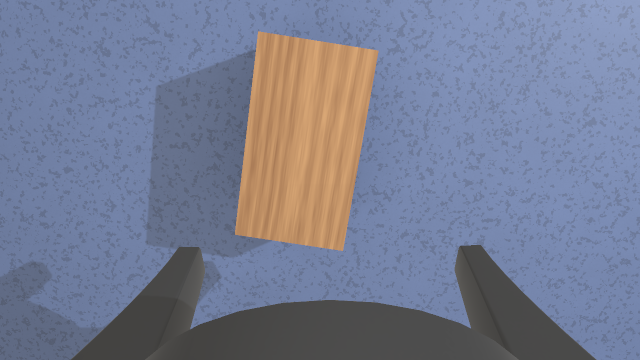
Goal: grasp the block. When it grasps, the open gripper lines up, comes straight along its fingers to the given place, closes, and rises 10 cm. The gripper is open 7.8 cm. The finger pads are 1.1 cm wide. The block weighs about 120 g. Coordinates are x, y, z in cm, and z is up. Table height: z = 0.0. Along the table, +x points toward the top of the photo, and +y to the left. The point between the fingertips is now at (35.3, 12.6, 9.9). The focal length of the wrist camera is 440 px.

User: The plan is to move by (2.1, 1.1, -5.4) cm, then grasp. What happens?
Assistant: It's held firmly, and lifts cleanly.

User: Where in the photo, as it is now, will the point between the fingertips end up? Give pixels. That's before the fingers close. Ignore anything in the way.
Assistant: (303, 158)

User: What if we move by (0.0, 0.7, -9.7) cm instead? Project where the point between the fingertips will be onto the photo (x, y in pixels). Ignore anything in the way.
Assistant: (315, 182)

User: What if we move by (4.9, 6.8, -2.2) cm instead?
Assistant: (124, 92)
